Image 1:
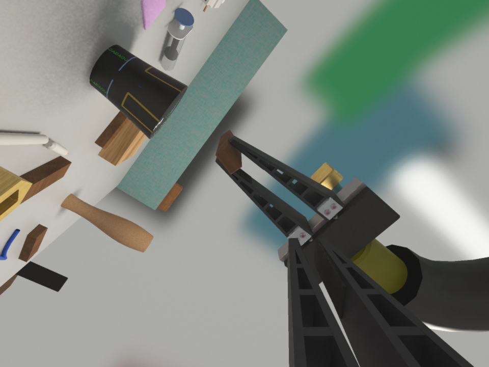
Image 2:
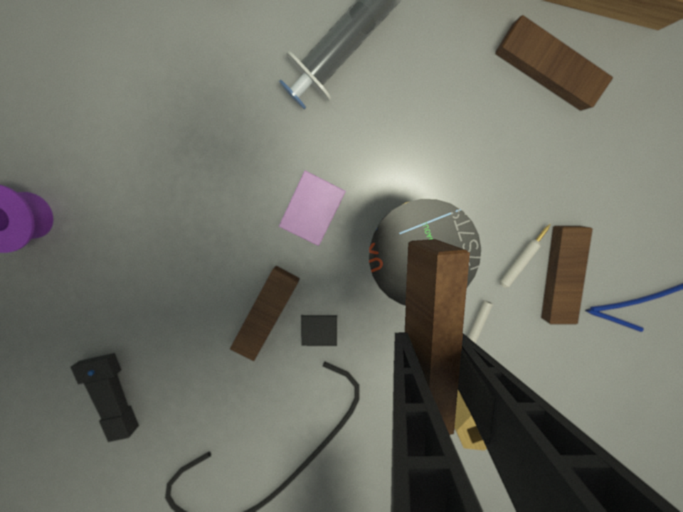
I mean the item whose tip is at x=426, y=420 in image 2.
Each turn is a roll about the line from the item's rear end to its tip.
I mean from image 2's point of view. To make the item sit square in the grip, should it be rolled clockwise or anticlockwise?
clockwise
